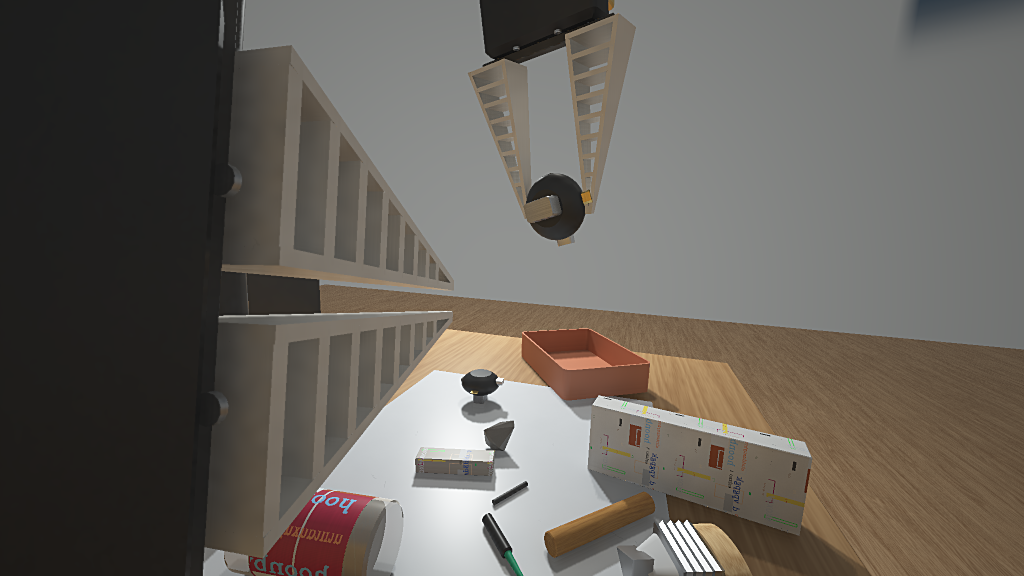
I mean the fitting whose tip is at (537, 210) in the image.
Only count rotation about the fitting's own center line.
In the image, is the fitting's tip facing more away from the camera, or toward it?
Toward
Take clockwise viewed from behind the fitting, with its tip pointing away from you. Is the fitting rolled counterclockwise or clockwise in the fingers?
Clockwise
